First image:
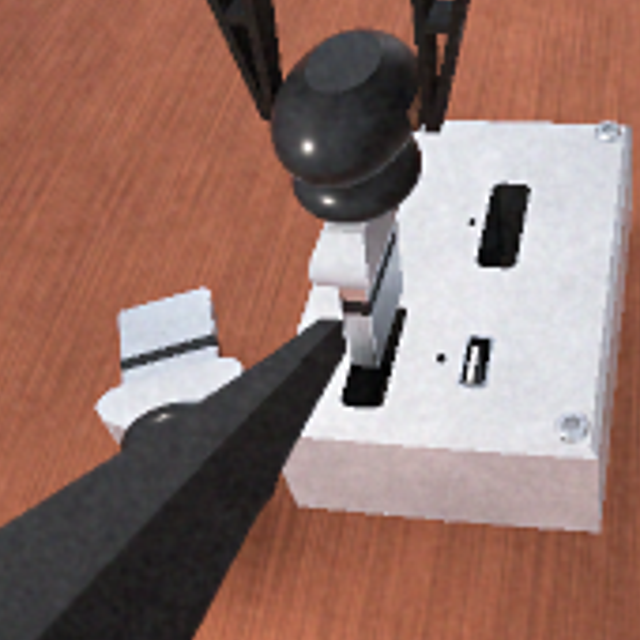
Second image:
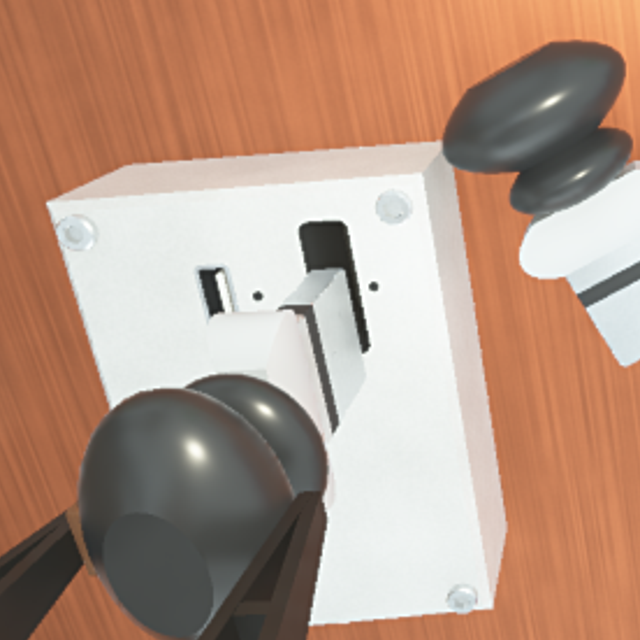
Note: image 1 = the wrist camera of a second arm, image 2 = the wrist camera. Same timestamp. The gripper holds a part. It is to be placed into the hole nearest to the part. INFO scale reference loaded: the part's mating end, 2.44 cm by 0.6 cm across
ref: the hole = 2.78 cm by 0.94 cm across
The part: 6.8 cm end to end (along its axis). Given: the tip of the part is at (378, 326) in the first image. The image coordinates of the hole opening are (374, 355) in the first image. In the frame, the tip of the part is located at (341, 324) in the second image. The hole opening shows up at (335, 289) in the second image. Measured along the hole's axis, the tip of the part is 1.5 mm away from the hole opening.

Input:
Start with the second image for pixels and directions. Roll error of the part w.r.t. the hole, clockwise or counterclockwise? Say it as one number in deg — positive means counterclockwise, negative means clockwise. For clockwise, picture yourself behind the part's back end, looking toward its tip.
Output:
-1
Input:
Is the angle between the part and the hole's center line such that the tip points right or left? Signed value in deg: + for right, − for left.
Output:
3
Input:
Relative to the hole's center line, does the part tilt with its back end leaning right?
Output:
no
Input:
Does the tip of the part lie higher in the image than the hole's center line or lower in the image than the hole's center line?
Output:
lower
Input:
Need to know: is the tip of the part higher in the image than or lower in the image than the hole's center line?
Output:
lower
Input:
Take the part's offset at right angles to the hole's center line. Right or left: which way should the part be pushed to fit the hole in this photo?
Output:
It should be pushed to the left.
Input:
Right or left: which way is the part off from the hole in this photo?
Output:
It's off to the right.
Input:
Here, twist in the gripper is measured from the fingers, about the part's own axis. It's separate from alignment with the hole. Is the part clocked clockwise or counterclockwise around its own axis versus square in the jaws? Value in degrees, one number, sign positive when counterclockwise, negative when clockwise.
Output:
0
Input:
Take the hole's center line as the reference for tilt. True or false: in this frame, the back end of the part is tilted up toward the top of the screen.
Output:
False
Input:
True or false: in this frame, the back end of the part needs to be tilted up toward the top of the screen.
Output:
True
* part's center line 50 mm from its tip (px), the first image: (353, 140)
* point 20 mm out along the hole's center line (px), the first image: (357, 292)
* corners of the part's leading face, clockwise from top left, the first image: (378, 287), (403, 289), (378, 368), (352, 365)
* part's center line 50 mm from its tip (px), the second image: (223, 487)
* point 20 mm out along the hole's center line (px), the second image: (301, 332)
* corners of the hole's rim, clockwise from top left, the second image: (295, 222), (346, 218), (372, 353), (324, 357)
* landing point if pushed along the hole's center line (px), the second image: (343, 321)
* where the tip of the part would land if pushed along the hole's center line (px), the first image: (379, 330)
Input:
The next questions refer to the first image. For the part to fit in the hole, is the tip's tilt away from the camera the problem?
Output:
No
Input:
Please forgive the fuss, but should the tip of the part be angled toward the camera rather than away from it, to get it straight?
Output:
No
